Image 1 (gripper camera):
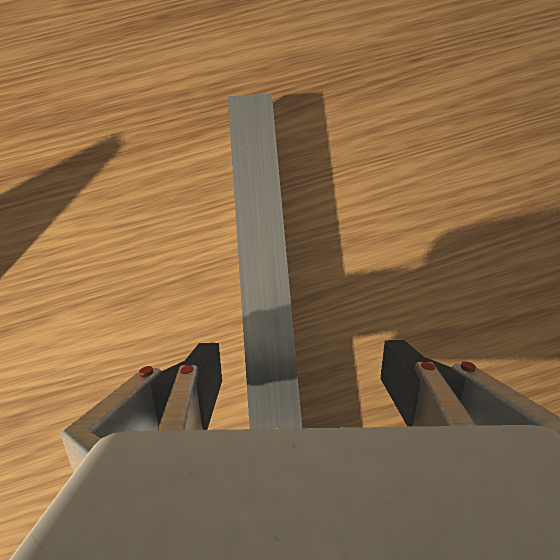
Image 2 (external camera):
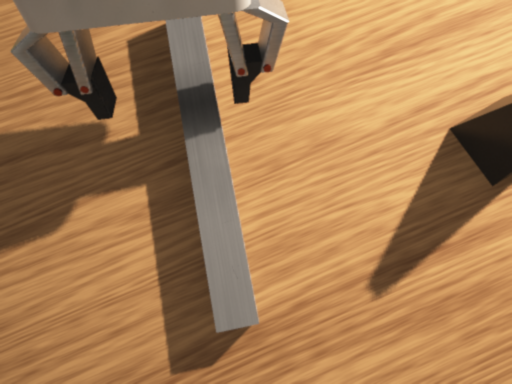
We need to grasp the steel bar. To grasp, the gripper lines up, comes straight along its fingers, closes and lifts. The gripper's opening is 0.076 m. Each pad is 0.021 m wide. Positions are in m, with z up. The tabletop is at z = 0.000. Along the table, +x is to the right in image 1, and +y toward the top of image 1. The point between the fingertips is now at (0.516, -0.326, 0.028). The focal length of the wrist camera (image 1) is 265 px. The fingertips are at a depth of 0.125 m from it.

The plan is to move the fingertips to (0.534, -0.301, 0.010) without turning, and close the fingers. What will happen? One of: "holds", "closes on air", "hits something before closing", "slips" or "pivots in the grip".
hits something before closing

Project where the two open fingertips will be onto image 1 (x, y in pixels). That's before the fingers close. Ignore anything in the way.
(262, 310) and (400, 308)

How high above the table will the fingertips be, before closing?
0.010 m

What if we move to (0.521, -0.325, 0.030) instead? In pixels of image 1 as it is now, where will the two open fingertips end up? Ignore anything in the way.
(231, 359) and (395, 357)

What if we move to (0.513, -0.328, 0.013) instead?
(220, 362) and (365, 360)
